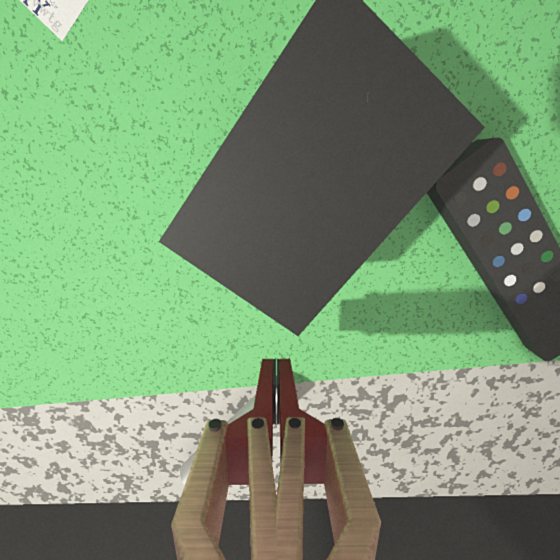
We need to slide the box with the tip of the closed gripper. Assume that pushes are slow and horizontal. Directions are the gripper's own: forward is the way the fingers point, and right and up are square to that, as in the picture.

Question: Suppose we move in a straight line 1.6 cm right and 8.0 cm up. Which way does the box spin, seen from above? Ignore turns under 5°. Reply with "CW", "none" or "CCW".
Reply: CCW
